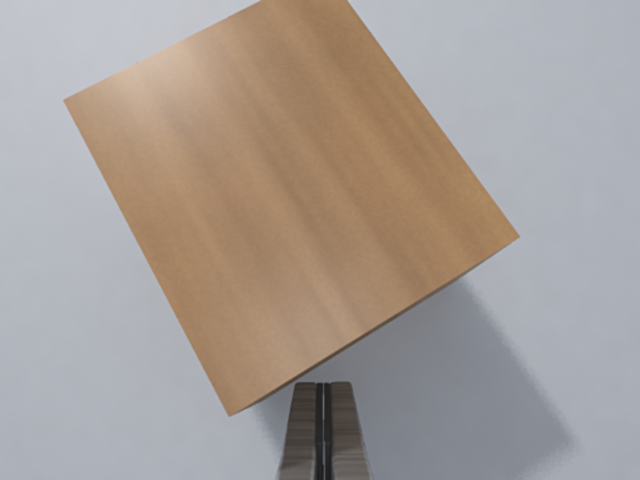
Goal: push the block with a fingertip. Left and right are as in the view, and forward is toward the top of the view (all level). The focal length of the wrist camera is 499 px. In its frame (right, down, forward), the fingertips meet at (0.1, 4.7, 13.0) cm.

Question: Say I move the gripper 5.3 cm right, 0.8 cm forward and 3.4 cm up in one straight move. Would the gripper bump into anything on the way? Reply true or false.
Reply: false

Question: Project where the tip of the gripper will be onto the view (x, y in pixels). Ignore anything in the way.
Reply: (590, 394)
